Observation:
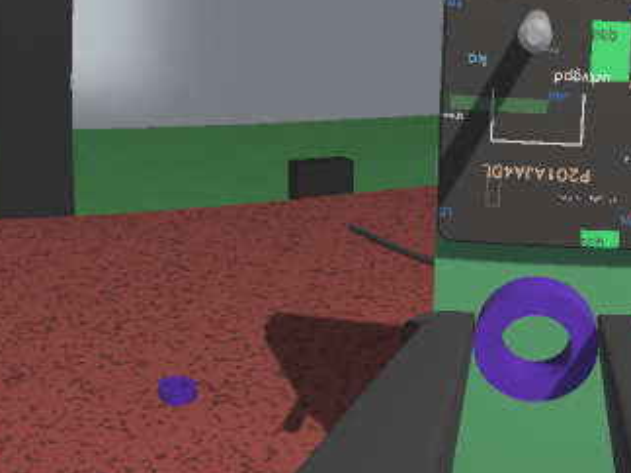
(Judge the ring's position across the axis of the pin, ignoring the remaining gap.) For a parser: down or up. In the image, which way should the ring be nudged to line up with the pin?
up
